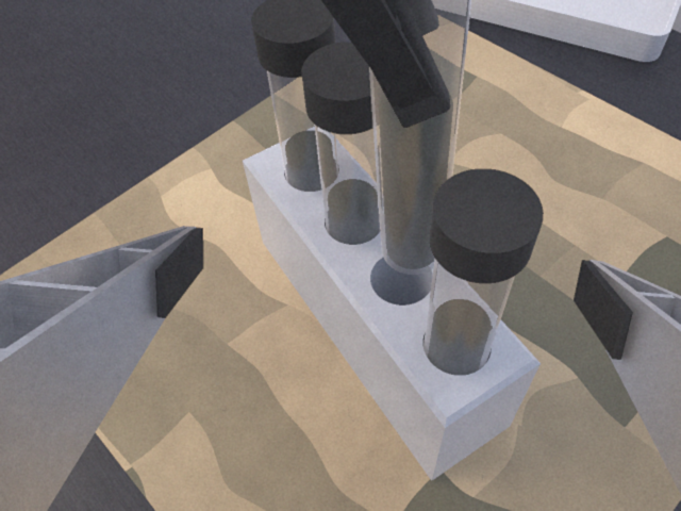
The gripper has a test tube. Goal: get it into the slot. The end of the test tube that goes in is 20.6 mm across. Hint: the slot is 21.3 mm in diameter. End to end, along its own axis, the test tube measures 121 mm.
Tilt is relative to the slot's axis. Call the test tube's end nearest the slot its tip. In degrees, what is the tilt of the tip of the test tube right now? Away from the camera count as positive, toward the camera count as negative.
+6°
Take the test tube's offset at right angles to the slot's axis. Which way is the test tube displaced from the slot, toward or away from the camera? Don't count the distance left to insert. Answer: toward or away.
away
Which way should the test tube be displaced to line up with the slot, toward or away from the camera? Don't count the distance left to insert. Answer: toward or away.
toward
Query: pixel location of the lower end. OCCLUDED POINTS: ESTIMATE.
(413,248)
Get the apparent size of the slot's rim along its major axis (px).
63
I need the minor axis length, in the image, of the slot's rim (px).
53
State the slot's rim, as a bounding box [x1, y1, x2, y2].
[370, 252, 433, 305]
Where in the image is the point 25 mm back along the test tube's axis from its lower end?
(413,205)
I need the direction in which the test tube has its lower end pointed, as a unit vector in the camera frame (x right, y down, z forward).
[0.09, 0.49, 0.87]
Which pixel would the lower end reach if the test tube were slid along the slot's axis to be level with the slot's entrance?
(411,267)
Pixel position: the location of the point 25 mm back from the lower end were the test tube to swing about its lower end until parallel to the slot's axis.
(416,198)
